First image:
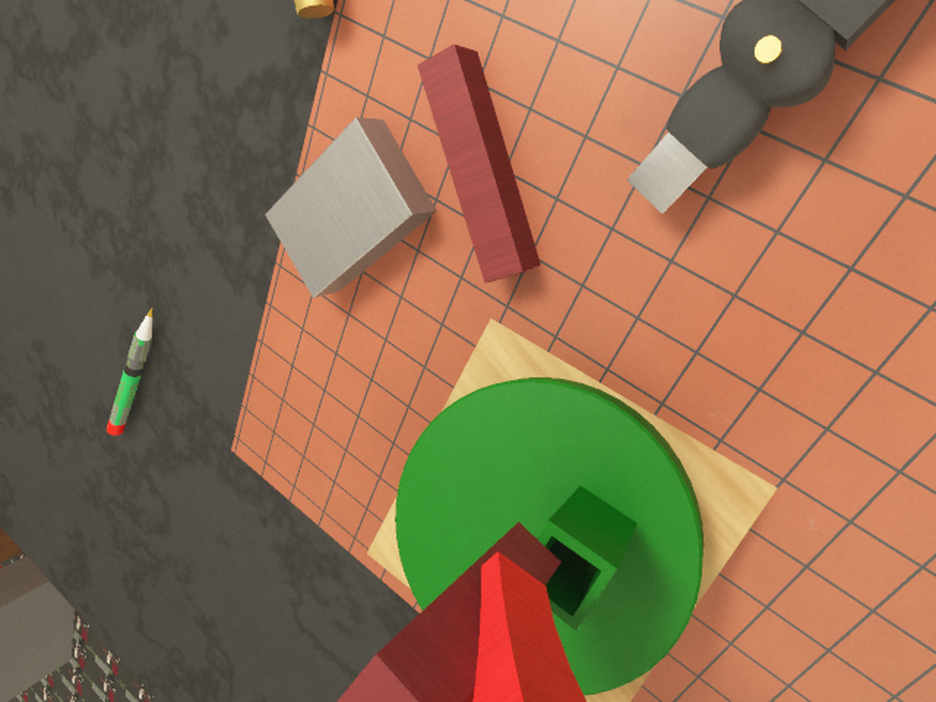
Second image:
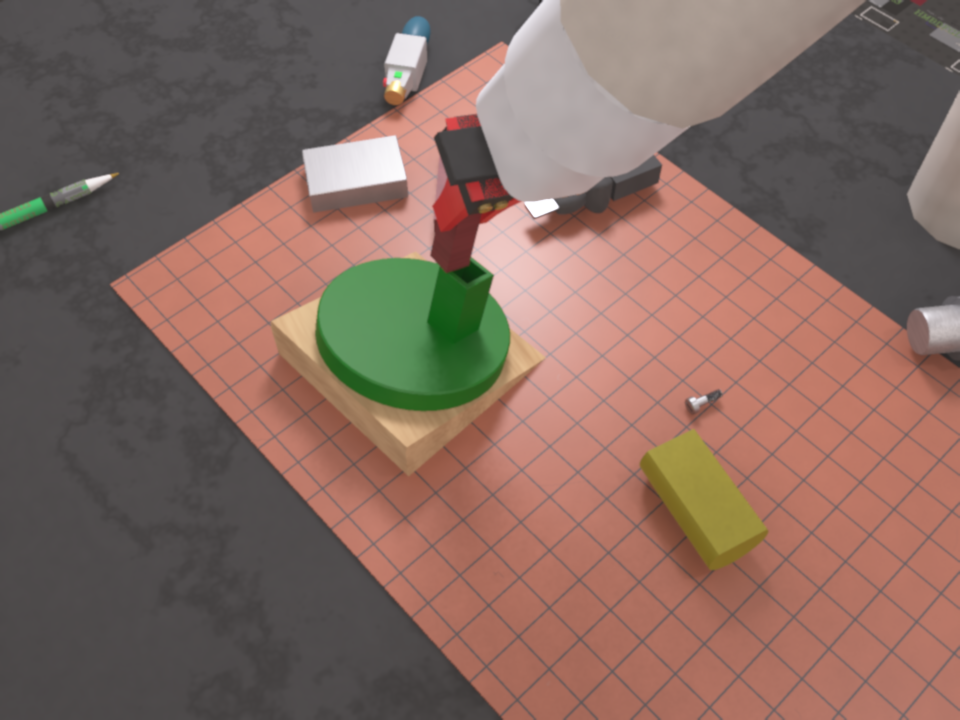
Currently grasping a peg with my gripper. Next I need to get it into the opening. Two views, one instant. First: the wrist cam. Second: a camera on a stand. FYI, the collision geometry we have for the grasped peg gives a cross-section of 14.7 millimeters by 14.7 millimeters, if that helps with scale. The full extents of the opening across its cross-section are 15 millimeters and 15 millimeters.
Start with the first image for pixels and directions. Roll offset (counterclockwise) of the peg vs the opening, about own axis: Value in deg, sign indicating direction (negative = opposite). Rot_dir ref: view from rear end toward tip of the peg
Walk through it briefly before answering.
Across its tip, its midline runs from [502, 540] to [544, 580]
Matched to the opening, that would run from [500, 543] to [546, 577]
So it's rolled about 9° clockwise
Answer: -9
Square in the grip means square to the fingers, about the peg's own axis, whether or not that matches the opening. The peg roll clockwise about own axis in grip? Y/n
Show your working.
Across its tip, its midline runs from [502, 540] to [544, 580]
Square in the fingers, that would run from [505, 538] to [542, 583]
So it's rolled about 7° counterclockwise
Answer: No
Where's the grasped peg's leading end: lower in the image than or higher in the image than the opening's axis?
Higher
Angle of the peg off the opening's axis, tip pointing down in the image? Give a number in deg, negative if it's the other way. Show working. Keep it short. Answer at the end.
Tip at [523, 560]
50 mm back along its center line: [444, 651]
If it were straight, that would be at [444, 651]
The difference has a component of 0.0 px down in the image
At about 5.23 px/mm, that's 0.0 / 5.23 = 0.0 mm
Its rear end leans asin(0.0 / 50) = 0° that way
Answer: 0
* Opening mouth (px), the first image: [562, 576]
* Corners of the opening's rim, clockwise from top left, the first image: [551, 535], [601, 571], [572, 616], [524, 580]
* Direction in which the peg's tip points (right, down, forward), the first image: [0.38, -0.02, 0.92]
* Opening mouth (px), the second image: [467, 270]
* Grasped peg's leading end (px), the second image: [449, 260]
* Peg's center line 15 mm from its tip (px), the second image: [454, 238]
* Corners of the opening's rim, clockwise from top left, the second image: [446, 267], [466, 257], [487, 273], [467, 283]
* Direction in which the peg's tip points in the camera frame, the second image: [-0.20, 0.69, 0.70]
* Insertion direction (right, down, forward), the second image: [-0.20, 0.69, 0.70]
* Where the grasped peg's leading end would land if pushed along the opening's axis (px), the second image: [449, 261]
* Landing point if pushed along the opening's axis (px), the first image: [523, 560]
